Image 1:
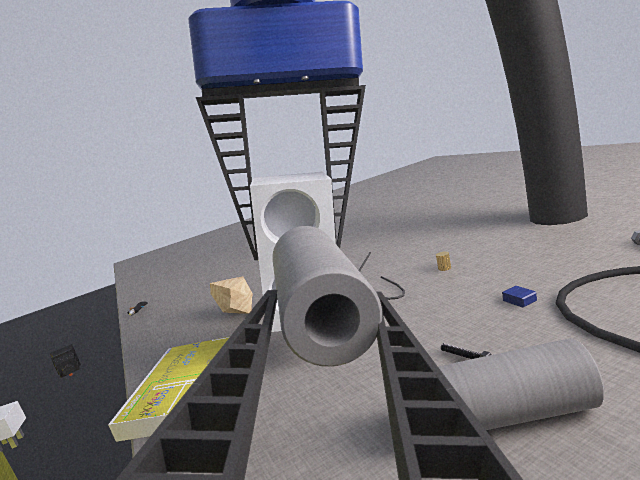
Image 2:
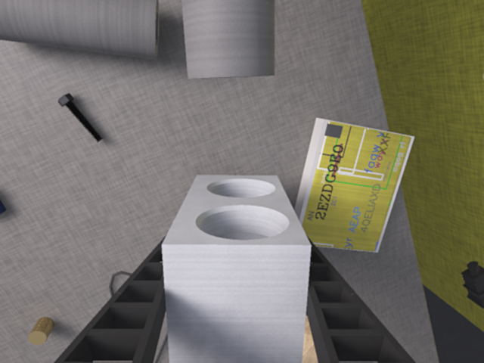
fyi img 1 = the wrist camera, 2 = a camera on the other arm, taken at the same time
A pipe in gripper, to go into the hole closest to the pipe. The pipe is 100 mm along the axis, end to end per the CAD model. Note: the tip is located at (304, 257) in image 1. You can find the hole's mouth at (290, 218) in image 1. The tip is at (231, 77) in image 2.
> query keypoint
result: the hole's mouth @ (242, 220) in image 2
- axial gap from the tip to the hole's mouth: 63.4 mm
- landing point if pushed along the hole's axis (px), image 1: (299, 233)
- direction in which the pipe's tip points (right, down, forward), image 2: [0.03, 0.95, 0.32]
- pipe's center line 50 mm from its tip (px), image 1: (315, 281)
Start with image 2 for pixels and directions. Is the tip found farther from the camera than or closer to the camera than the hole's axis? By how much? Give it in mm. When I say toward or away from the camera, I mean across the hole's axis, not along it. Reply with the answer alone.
farther, 11.9 mm
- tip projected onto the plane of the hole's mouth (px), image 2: (231, 211)
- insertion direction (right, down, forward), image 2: [-0.01, 0.96, 0.28]
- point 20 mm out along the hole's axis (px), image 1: (291, 224)
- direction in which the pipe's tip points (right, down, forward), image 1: [-0.13, -0.22, 0.97]
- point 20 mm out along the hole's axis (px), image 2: (242, 178)
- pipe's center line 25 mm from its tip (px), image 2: (228, 14)
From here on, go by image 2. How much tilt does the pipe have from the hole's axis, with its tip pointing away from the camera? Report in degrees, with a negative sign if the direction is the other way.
2.5
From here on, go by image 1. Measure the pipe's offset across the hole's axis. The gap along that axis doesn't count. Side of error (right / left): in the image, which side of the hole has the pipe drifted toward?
Right
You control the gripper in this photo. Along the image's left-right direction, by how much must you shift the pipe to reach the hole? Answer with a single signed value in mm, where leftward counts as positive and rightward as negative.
+6.2 mm
